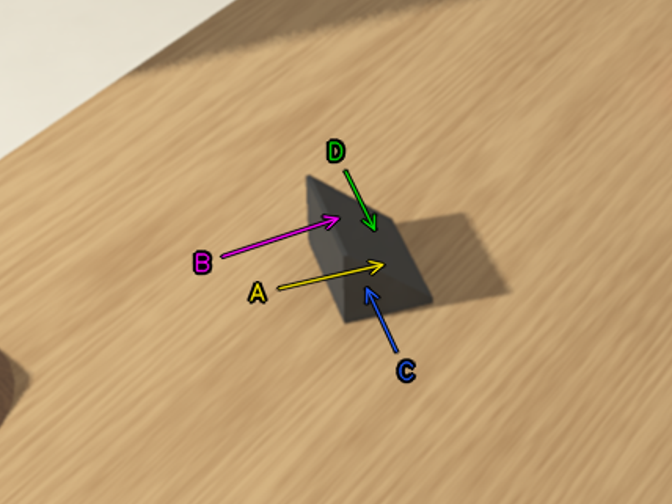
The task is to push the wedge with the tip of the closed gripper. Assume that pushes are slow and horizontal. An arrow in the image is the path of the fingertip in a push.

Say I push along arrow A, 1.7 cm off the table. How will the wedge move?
It slides, and turns counterclockwise by about 45° (seen from above).

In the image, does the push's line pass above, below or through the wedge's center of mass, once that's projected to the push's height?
Below it

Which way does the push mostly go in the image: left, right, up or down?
right
